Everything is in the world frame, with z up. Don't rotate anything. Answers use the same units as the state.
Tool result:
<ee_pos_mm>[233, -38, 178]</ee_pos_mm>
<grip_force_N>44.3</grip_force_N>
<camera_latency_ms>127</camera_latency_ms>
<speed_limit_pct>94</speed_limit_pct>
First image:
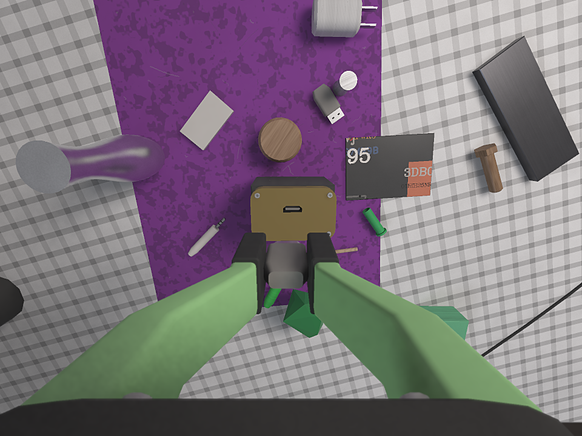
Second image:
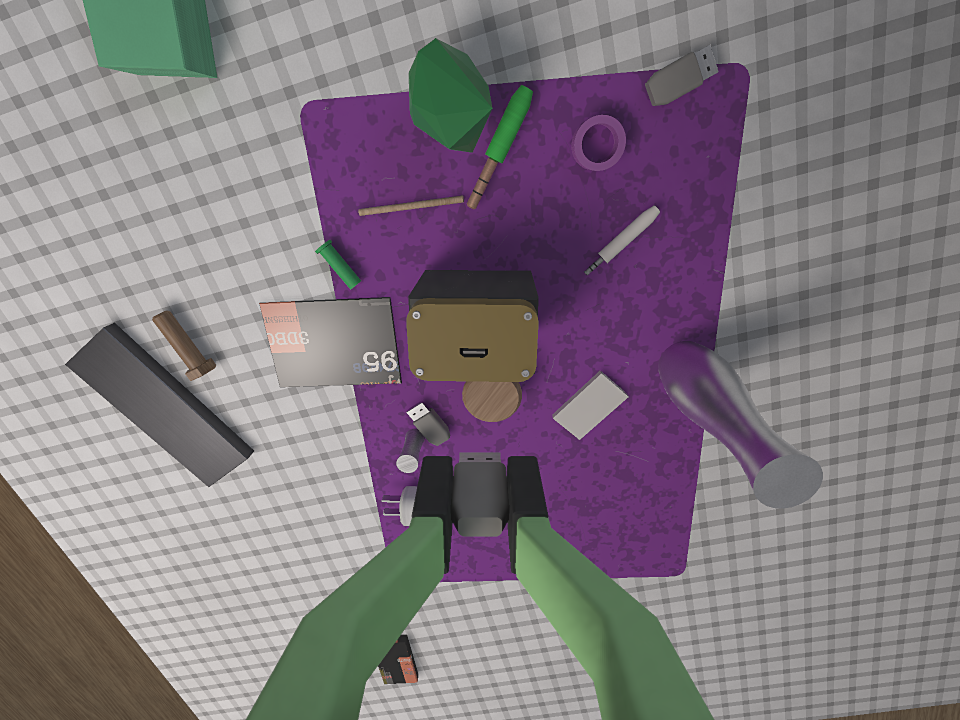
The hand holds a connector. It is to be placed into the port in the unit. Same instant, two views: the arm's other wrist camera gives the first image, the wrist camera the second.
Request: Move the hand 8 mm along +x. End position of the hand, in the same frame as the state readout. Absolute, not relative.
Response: [241, -38, 178]
